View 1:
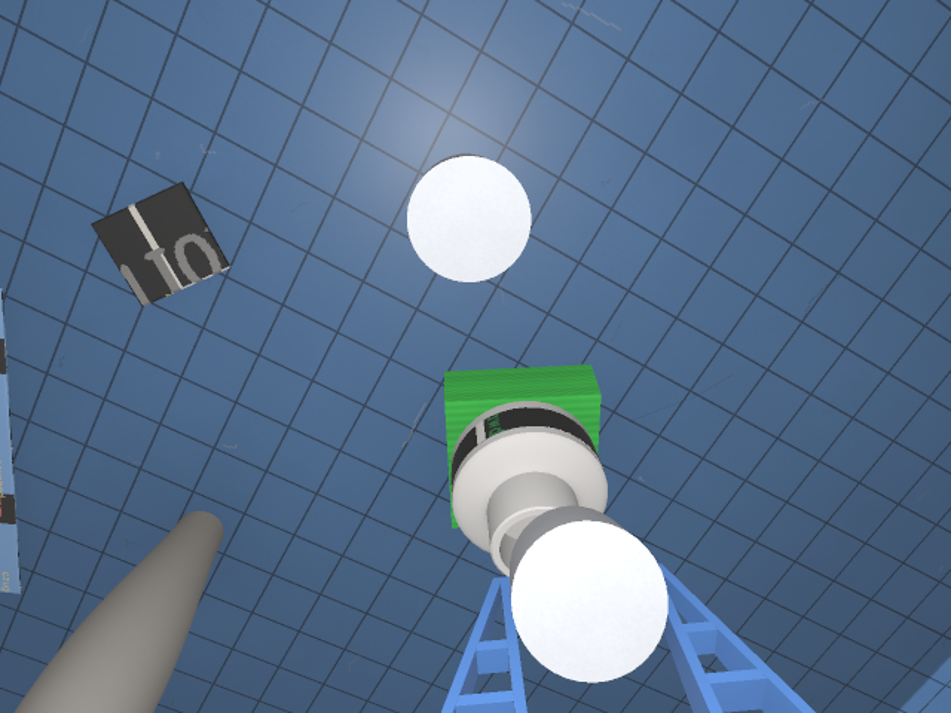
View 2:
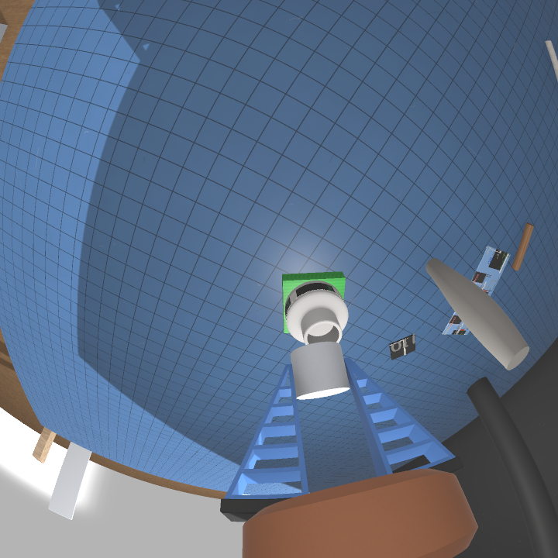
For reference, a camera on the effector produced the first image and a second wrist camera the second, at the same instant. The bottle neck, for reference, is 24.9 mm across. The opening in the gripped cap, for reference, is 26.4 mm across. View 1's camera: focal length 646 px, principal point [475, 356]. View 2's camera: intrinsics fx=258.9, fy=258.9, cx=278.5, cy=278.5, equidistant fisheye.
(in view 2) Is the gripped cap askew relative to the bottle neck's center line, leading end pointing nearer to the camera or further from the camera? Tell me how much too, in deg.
nearer, 31°
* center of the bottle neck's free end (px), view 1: [539, 547]
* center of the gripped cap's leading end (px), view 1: [573, 571]
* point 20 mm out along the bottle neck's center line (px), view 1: [552, 609]
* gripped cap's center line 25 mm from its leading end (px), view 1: [588, 598]
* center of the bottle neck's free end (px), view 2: [323, 337]
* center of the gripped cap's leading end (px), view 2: [315, 350]
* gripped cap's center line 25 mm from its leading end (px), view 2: [322, 391]
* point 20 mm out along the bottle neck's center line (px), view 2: [329, 358]
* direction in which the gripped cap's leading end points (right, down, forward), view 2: [-0.12, -0.82, 0.56]
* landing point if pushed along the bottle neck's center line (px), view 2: [312, 339]
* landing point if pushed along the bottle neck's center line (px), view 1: [566, 541]
